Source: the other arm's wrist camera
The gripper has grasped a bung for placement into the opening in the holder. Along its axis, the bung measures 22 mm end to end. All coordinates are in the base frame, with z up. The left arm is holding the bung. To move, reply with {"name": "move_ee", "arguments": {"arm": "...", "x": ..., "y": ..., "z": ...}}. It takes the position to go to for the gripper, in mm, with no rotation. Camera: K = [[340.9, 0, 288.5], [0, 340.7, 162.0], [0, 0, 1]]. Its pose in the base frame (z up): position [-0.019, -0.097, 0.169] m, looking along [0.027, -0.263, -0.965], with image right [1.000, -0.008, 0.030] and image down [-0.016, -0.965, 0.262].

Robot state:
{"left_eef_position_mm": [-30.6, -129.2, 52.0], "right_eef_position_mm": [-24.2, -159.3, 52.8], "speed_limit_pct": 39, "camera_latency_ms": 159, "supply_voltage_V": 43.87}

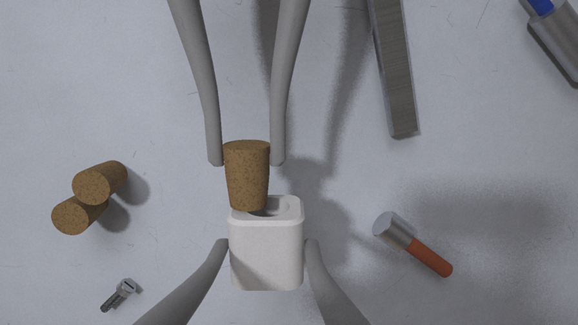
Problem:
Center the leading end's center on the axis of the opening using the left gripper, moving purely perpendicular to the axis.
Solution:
{"name": "move_ee", "arguments": {"arm": "left", "x": -23.8, "y": -129.2, "z": 52.0}}

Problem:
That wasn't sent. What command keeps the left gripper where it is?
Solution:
{"name": "move_ee", "arguments": {"arm": "left", "x": -30.6, "y": -129.2, "z": 52.0}}
